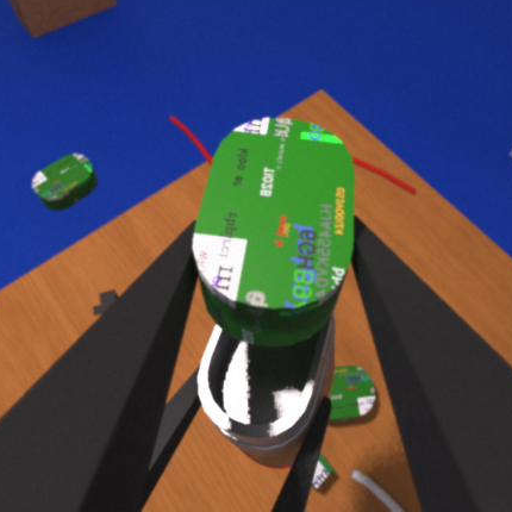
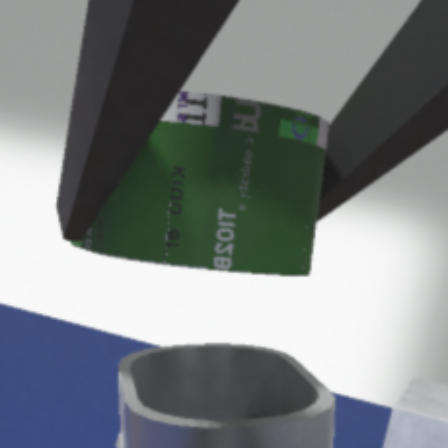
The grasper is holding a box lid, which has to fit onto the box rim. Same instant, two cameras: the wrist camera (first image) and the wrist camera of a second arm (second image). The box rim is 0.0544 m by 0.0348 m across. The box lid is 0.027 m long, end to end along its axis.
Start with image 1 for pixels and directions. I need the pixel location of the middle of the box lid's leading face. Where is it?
x=275, y=248
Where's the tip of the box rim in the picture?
x=267, y=338
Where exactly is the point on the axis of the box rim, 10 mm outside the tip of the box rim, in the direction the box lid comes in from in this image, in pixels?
x=264, y=328
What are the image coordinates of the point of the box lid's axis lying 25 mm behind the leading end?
x=279, y=203
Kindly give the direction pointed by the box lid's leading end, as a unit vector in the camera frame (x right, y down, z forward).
[-0.07, 0.64, 0.77]
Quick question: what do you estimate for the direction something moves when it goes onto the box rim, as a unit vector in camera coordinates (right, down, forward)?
[0.05, 0.62, 0.79]
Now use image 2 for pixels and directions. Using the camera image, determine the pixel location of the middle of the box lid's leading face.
x=184, y=259
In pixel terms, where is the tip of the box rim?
x=218, y=377
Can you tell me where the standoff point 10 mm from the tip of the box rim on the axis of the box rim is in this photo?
x=218, y=323
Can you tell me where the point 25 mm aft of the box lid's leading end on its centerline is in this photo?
x=195, y=128
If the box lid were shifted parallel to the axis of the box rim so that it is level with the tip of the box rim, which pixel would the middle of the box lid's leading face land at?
x=185, y=350
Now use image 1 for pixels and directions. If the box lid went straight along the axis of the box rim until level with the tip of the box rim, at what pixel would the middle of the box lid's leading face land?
x=280, y=273
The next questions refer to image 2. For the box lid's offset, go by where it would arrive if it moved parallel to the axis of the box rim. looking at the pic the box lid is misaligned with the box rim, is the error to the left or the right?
to the left
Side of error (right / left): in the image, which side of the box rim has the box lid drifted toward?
Left
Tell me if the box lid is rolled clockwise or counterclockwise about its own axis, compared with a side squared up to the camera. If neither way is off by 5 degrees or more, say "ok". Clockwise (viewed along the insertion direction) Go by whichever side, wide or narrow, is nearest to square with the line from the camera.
counterclockwise
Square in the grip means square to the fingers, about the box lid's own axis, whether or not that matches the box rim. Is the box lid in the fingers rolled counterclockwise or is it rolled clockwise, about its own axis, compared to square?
clockwise
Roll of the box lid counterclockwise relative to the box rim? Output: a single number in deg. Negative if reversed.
+12
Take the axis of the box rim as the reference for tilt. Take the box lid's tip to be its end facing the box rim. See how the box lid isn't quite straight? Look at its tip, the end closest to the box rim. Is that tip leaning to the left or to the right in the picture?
Left
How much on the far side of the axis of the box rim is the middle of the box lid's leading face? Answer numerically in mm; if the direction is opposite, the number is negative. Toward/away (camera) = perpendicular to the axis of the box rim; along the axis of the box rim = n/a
+21
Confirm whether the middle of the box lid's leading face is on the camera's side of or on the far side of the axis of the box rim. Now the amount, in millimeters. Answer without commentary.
far side, 21 mm
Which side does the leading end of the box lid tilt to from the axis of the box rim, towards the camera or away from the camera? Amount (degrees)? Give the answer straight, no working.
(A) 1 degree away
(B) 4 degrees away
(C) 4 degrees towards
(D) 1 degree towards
C
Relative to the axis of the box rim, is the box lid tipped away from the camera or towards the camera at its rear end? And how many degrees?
away, 4 degrees
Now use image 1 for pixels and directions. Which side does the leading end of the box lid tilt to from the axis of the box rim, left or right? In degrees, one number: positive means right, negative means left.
-8
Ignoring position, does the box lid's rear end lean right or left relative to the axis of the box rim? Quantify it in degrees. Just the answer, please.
right, 8 degrees
